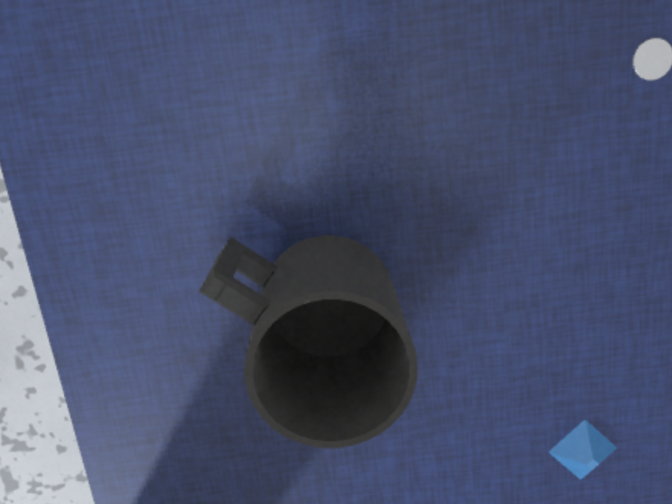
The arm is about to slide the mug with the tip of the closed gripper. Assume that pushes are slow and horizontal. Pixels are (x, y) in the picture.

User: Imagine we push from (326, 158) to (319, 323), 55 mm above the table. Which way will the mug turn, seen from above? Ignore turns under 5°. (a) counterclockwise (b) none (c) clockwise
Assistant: b

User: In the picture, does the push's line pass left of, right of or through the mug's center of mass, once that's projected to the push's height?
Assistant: Through it

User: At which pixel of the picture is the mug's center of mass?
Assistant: (319, 319)

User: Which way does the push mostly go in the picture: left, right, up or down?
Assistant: down
